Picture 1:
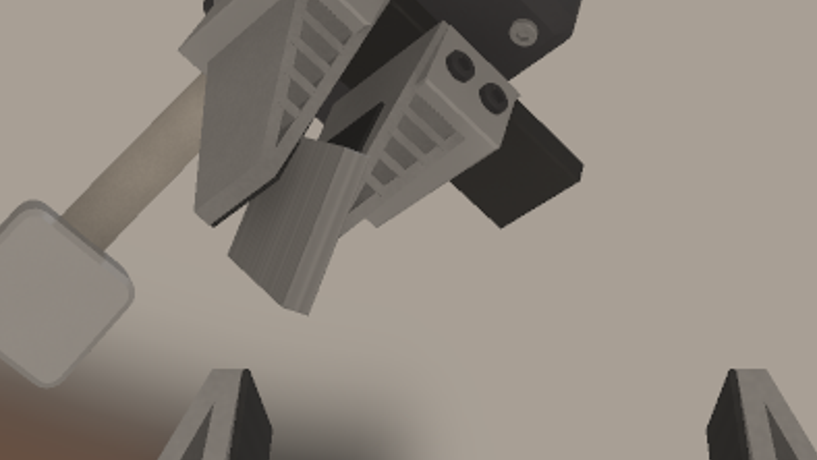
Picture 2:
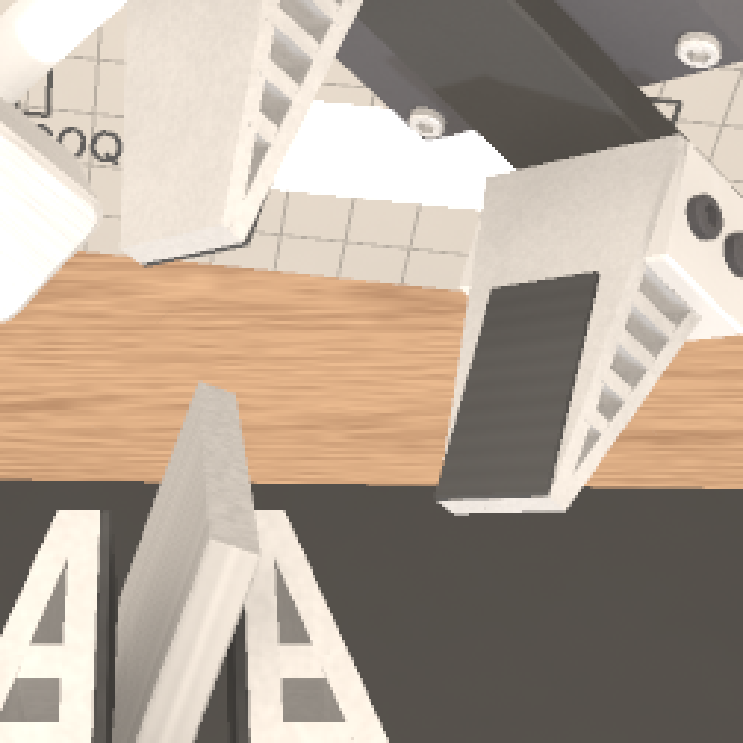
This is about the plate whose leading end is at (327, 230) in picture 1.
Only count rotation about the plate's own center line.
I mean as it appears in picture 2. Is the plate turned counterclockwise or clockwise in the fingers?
clockwise
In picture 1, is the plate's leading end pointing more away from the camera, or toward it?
toward
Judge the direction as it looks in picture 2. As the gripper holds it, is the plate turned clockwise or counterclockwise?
clockwise
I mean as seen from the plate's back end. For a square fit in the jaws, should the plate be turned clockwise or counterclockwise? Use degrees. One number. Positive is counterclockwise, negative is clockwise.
+20.0
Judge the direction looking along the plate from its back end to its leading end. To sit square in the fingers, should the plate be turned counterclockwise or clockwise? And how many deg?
counterclockwise, 20.0 degrees
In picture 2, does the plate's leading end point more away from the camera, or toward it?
away
